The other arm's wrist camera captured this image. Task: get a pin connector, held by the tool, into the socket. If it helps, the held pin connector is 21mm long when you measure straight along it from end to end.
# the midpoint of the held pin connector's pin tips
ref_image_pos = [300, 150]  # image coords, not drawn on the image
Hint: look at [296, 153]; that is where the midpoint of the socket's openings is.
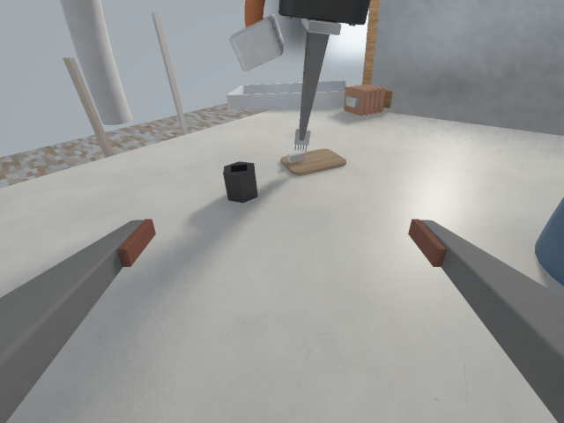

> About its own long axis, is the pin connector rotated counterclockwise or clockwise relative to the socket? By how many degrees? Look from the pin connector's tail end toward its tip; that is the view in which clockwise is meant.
Unclear from this view: somewhere between 56 deg clockwise and 15 deg clockwise. A closer look or another angle would help.
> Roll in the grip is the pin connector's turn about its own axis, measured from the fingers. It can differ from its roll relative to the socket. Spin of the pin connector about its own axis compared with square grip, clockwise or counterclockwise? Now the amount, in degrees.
Unclear from this view: somewhere between 14 deg clockwise and 27 deg counterclockwise. I'd look again from closer, or from another side.
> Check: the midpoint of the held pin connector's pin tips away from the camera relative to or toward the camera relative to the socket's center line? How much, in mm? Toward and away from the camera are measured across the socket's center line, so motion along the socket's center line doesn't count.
Hard to tell from this view: probably between 12 mm toward and 0 mm. A closer look or another angle would help.
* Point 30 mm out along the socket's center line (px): [295, 122]
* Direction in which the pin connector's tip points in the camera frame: [-0.10, 0.79, 0.61]
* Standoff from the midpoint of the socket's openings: 4 mm
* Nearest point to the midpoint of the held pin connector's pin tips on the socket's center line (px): [296, 149]
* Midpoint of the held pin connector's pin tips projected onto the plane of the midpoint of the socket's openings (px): [300, 155]
